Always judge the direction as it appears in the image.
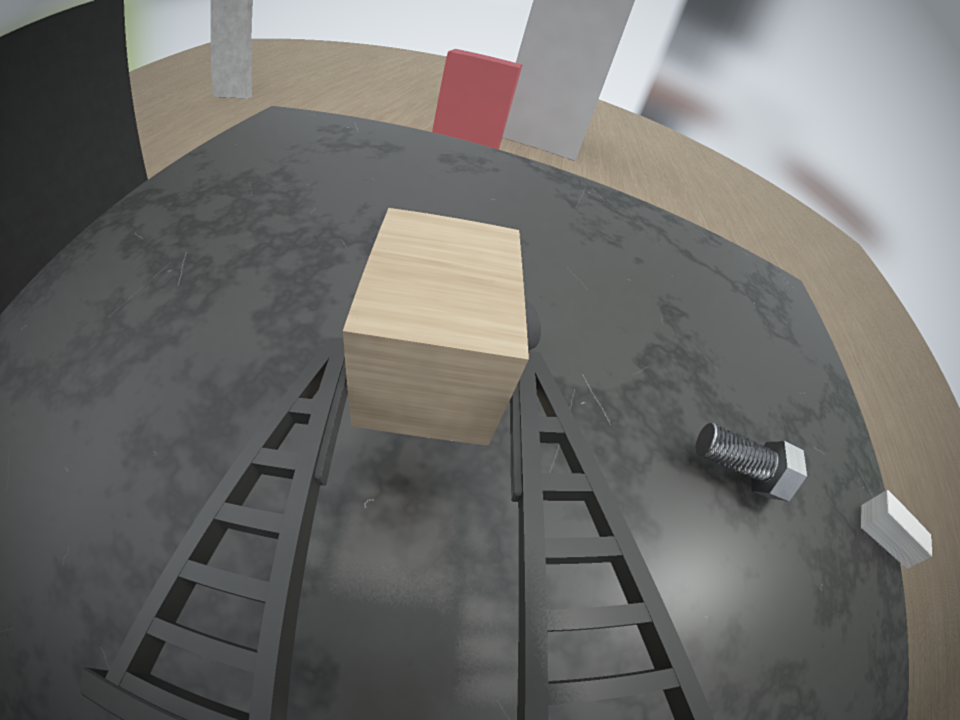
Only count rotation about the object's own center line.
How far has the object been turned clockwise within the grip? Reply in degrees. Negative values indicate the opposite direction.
7
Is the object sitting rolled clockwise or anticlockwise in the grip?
clockwise
